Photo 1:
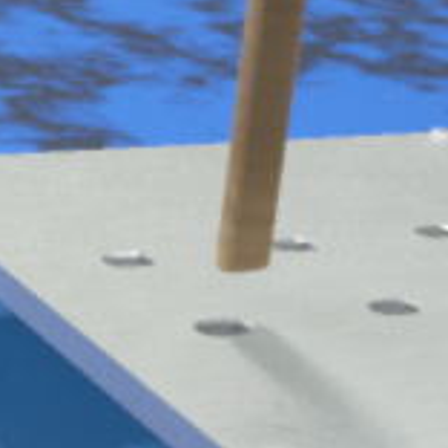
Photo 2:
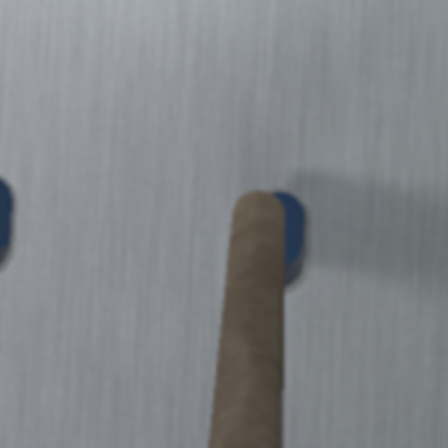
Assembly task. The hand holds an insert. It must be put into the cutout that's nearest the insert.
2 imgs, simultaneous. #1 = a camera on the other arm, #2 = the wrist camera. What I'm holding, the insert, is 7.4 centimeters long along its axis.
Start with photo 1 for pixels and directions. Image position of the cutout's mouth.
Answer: x=224, y=327

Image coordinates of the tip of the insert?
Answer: x=241, y=267

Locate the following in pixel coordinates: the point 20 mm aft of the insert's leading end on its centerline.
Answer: x=256, y=154

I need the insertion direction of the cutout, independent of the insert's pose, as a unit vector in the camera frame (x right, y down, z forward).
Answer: [-0.11, 0.87, 0.48]

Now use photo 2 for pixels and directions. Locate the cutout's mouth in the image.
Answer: x=279, y=241

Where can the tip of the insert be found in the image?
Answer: x=258, y=236

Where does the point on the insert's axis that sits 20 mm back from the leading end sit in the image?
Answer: x=254, y=312

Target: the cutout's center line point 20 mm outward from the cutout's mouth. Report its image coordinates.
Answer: x=283, y=314

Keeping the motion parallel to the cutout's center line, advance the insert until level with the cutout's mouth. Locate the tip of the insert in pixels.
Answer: x=257, y=205

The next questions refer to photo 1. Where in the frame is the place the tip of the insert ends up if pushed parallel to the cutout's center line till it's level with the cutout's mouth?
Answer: x=234, y=319

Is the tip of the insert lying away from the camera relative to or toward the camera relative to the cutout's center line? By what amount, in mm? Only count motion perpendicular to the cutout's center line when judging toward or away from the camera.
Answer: 4 mm away

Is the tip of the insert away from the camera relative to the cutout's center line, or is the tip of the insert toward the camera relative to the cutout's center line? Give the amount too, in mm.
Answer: 4 mm away

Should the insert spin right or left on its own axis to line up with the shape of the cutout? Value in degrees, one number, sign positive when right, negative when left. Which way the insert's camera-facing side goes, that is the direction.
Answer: -3

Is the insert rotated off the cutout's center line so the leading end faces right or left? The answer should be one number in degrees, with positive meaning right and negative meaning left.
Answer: +1

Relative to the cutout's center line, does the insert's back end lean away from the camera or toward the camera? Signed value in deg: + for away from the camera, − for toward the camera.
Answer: +1

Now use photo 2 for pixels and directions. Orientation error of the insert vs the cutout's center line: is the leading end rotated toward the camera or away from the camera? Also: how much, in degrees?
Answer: 0°
